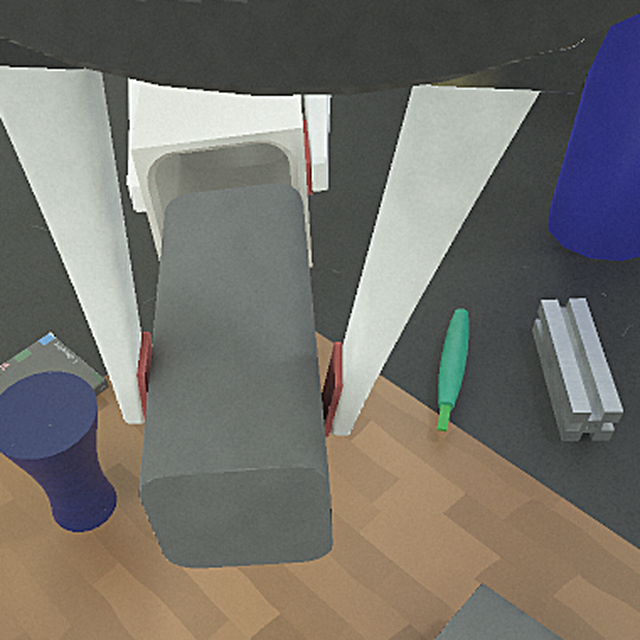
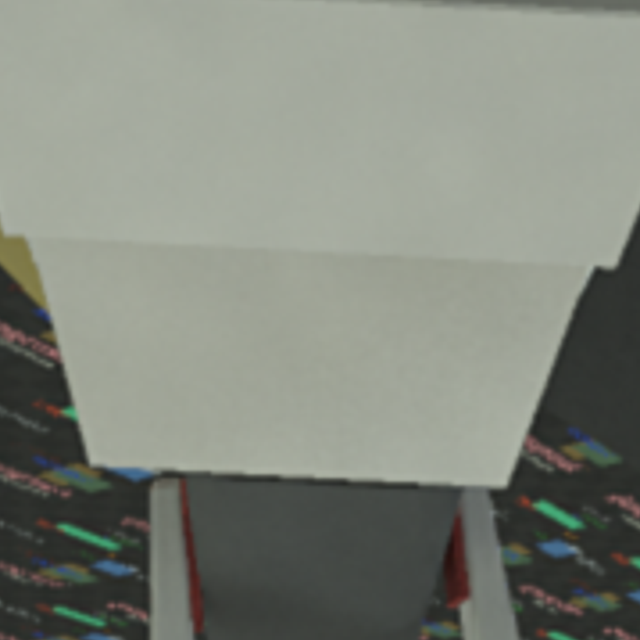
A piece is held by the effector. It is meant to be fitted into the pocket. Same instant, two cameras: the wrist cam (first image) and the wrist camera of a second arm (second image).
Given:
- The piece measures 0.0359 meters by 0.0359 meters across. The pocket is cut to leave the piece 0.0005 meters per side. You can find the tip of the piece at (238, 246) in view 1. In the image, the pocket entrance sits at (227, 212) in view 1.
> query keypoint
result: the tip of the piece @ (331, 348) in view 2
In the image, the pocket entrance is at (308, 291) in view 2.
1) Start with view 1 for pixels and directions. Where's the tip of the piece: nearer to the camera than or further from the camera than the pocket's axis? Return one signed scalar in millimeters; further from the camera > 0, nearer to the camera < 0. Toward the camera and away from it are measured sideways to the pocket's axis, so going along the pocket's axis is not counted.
-0.1
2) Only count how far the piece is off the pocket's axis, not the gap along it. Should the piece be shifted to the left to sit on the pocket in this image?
Yes
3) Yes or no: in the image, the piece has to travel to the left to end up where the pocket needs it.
Yes
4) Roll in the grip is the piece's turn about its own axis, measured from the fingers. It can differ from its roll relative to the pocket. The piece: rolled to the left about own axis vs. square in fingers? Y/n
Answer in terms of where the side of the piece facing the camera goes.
yes
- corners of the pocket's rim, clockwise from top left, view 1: (148, 161), (288, 144), (297, 257), (175, 270)
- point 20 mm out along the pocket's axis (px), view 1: (226, 258)
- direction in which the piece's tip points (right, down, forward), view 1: [0.01, -0.79, 0.61]
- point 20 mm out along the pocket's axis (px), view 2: (304, 366)
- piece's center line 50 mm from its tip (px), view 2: (320, 493)
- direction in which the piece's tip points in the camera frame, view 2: [0.03, -0.42, -0.91]
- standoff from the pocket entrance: 15.0 mm
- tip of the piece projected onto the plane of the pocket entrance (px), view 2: (335, 290)
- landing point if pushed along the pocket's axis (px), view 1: (238, 212)
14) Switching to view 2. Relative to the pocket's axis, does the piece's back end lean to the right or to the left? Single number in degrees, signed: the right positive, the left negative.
0
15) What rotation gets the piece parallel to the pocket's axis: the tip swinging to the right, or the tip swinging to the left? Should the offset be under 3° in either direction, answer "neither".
neither
